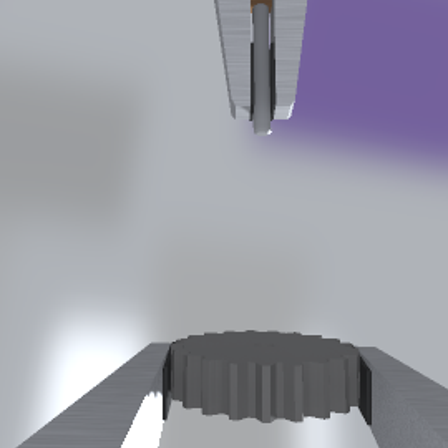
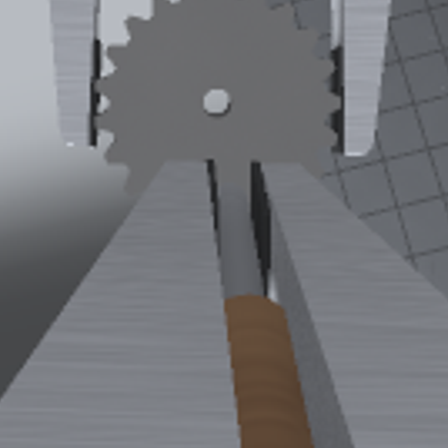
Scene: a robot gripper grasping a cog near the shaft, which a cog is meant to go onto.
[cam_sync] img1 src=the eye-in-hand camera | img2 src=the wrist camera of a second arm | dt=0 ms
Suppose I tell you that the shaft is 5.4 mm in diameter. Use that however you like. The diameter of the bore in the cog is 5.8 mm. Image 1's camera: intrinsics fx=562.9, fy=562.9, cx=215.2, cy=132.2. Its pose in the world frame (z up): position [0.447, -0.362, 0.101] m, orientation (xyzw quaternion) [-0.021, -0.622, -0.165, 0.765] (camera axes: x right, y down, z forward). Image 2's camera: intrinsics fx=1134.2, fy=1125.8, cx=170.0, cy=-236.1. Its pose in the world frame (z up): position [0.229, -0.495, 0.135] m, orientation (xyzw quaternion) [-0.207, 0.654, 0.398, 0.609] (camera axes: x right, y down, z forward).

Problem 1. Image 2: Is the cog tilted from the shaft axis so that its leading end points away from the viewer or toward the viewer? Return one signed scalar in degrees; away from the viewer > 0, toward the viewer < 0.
-10
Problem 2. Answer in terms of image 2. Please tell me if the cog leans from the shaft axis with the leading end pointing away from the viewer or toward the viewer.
Toward
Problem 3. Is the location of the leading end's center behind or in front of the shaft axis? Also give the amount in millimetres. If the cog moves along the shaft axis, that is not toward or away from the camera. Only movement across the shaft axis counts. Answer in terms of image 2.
Behind, 1.3 mm
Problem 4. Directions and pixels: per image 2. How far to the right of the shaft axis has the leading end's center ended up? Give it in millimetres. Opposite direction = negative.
0.1
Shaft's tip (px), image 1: (262, 134)
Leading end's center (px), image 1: (263, 345)
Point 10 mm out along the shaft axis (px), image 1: (262, 164)
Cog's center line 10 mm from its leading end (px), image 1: (263, 384)
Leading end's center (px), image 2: (217, 103)
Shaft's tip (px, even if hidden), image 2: (229, 199)
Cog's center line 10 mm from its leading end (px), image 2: (215, 100)
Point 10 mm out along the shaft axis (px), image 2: (226, 177)
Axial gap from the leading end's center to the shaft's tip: 61.1 mm
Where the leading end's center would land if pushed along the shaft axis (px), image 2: (231, 207)
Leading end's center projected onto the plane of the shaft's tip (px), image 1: (261, 135)
